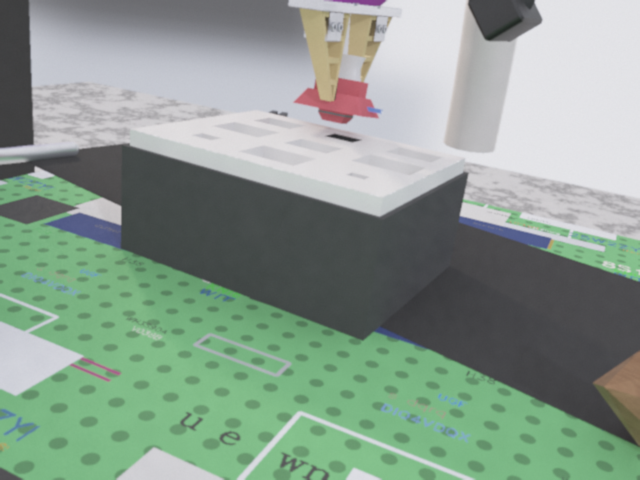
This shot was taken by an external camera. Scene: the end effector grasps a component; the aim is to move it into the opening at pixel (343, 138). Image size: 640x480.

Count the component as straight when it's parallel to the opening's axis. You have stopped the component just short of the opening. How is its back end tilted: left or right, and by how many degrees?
Right, 3°

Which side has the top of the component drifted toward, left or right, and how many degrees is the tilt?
Right, 3°

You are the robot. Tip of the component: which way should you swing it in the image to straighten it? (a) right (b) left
a

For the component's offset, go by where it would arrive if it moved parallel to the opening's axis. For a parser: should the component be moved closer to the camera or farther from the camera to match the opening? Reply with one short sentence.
It should be moved closer to the camera.

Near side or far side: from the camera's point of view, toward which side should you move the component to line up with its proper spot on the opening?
Near side

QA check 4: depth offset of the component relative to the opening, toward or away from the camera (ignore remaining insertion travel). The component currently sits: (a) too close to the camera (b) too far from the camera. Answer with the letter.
b

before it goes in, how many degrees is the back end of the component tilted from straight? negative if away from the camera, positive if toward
-7°

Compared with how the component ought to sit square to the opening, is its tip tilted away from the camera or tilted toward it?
Toward it

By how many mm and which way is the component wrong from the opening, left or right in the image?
7.5 mm left

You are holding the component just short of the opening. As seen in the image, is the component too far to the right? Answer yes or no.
No
